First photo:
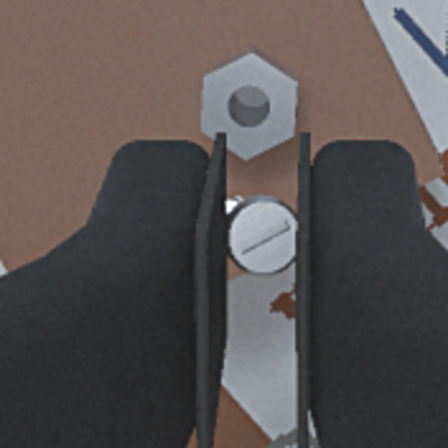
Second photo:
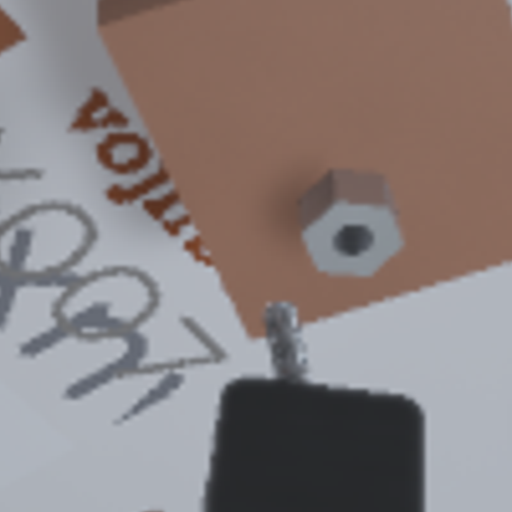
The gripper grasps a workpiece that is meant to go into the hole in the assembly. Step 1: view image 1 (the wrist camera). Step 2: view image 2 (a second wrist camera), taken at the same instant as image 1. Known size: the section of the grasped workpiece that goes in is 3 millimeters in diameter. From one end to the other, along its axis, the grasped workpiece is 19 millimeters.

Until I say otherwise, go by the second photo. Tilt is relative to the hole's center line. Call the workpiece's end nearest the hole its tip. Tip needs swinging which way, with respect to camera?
Away from the camera.
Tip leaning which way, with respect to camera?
Toward the camera.
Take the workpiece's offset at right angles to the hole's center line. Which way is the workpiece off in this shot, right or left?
It's off to the left.
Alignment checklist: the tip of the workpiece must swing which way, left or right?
right
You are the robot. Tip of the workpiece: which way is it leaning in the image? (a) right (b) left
b
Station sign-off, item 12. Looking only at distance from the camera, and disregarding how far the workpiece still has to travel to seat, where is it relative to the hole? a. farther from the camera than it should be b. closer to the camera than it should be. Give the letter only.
b
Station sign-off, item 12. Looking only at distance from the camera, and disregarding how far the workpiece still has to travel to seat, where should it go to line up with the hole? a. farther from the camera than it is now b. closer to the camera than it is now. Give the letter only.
a
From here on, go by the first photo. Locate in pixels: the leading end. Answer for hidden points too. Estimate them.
(235, 215)
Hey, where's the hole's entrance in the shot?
(248, 106)
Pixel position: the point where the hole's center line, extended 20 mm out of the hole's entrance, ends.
(238, 146)
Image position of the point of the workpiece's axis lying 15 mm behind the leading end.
(257, 231)
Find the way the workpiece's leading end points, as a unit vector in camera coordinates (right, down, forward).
[-0.15, 0.10, 0.98]
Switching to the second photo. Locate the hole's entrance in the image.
(353, 240)
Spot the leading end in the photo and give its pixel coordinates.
(279, 311)
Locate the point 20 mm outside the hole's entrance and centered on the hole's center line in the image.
(374, 404)
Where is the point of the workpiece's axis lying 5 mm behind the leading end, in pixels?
(289, 360)
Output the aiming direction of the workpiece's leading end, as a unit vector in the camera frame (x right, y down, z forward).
[-0.21, -0.63, 0.74]
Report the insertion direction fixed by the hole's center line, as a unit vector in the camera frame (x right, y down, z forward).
[-0.11, -0.50, 0.86]
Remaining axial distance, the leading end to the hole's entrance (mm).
10.4 mm
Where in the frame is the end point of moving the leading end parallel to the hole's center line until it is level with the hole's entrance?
(273, 230)
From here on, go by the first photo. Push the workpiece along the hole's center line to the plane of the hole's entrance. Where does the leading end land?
(241, 189)
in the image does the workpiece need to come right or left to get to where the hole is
right
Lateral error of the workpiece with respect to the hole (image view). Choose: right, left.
Left
